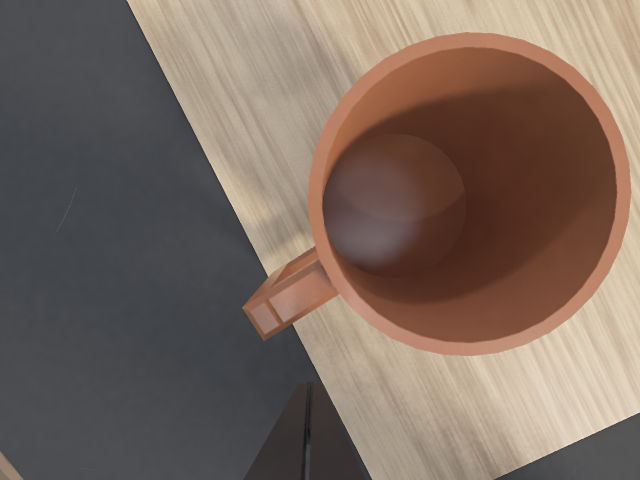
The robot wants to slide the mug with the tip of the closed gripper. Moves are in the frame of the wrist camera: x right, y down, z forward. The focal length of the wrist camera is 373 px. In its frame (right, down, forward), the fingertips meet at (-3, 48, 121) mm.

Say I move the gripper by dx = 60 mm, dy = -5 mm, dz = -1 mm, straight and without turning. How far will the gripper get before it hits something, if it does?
All the way

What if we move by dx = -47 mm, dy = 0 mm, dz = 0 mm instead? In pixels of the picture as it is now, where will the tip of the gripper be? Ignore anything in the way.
(166, 389)

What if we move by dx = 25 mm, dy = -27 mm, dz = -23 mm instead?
(402, 320)

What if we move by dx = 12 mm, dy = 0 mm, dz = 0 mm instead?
(349, 389)

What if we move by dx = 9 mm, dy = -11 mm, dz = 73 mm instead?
(331, 311)

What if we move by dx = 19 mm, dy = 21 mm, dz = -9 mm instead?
(372, 472)

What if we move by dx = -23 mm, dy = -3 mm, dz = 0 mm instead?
(240, 381)

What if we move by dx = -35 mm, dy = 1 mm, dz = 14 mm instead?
(214, 377)

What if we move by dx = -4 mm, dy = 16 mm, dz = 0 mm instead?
(296, 437)
